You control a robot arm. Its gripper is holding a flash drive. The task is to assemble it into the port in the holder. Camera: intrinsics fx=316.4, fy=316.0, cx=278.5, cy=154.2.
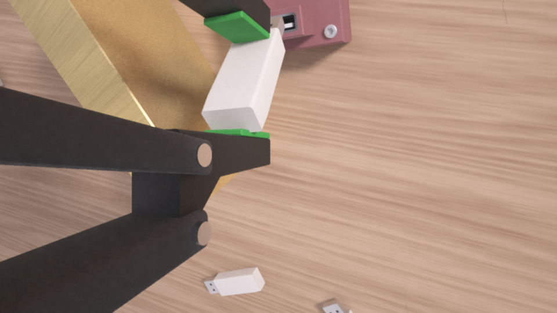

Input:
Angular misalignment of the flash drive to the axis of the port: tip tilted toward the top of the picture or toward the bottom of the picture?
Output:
Up
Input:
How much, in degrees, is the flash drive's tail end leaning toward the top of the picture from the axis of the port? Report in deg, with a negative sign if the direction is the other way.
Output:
-29
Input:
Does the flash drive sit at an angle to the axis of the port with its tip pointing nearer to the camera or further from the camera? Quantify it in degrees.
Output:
Further, 9°
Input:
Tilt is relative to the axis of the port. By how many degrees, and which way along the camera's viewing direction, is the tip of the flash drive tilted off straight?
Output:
9° away from the camera
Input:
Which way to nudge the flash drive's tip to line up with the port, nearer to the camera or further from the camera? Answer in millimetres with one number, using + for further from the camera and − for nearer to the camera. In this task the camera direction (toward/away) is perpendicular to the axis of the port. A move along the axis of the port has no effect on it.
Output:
0
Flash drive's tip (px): (267, 24)
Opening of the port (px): (279, 24)
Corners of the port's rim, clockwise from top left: (263, 20), (293, 14), (295, 28), (265, 34)
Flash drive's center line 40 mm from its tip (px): (240, 99)
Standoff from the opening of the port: 12 mm
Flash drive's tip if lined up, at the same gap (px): (267, 24)
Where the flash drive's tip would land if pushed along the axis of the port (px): (279, 24)
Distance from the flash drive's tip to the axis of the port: 0 mm
